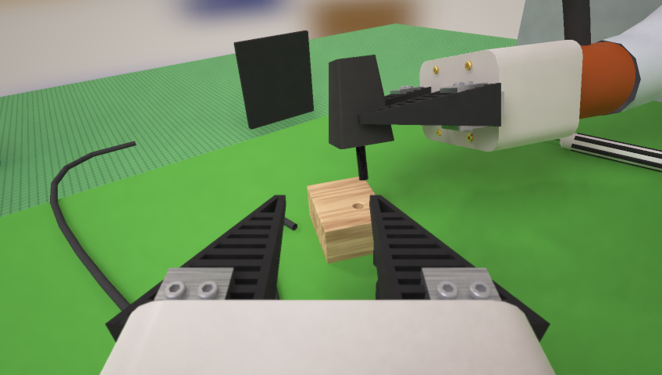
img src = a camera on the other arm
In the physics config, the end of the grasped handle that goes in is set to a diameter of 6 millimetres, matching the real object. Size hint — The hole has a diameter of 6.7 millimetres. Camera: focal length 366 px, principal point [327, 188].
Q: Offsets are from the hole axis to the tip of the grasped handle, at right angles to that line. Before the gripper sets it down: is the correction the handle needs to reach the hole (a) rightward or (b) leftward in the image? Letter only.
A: b
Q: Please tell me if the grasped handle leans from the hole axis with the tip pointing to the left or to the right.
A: Right
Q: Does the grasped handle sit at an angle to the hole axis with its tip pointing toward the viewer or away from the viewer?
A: Toward
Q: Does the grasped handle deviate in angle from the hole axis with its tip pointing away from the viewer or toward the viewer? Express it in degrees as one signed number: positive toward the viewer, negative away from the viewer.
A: +16.1
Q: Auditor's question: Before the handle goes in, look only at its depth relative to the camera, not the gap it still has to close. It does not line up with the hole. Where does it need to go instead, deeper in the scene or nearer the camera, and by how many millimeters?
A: Nearer the camera, 3.4 mm
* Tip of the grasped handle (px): [363, 179]
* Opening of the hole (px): [358, 205]
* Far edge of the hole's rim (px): [358, 202]
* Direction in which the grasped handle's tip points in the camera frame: [0.13, 0.96, 0.27]
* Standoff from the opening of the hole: 16.8 mm
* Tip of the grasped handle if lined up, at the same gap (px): [358, 182]
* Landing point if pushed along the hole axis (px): [363, 202]
